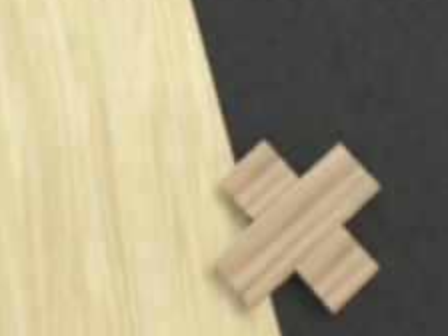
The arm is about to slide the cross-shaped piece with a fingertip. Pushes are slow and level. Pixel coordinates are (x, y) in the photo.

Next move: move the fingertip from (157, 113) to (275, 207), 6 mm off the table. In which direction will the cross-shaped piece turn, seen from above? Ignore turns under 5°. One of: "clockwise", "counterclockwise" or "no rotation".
no rotation
